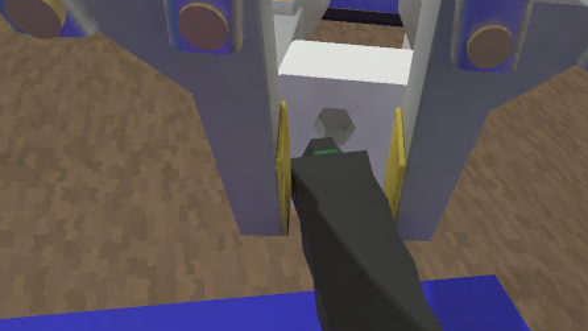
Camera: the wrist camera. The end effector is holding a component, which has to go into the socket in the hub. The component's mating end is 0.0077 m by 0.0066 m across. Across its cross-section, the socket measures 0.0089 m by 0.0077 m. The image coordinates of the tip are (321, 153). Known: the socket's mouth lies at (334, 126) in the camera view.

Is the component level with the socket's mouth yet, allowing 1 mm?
no
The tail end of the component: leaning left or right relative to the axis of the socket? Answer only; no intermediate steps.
right
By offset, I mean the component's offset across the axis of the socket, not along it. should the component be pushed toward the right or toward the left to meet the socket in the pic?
toward the right
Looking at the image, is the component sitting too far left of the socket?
Yes
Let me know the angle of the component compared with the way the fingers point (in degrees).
75 degrees
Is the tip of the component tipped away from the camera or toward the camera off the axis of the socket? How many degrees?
toward, 2 degrees
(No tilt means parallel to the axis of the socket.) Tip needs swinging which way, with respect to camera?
Away from the camera.
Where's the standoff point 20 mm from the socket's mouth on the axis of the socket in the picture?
(325, 174)
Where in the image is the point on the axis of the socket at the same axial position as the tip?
(329, 155)
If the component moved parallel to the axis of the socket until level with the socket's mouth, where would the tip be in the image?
(327, 125)
